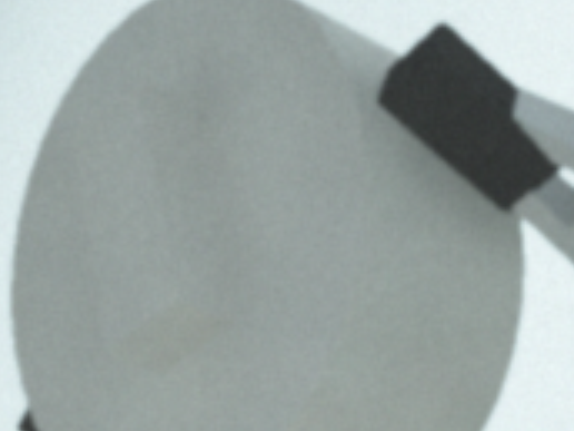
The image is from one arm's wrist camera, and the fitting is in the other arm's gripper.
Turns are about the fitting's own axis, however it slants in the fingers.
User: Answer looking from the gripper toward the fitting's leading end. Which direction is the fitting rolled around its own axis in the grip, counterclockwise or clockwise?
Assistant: counterclockwise
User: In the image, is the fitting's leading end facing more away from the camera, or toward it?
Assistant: toward
